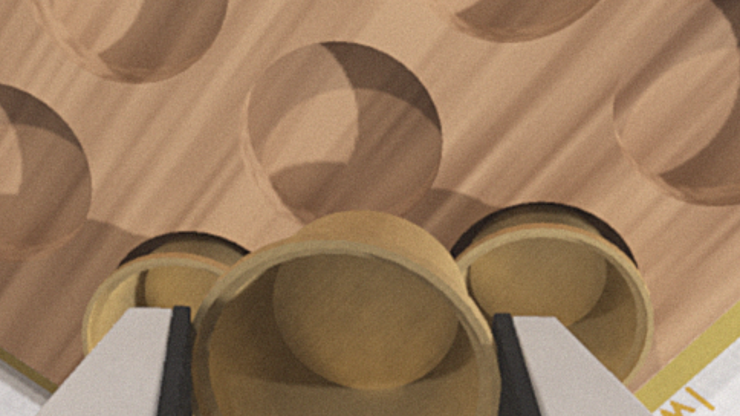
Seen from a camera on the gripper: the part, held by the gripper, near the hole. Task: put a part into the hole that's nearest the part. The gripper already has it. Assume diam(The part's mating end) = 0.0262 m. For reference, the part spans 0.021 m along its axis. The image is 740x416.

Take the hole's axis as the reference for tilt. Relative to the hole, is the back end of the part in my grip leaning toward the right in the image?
No
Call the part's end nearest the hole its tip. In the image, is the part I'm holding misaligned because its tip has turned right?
Yes
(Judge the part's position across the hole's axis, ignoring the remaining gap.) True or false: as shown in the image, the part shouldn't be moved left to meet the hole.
False
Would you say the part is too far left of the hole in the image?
No
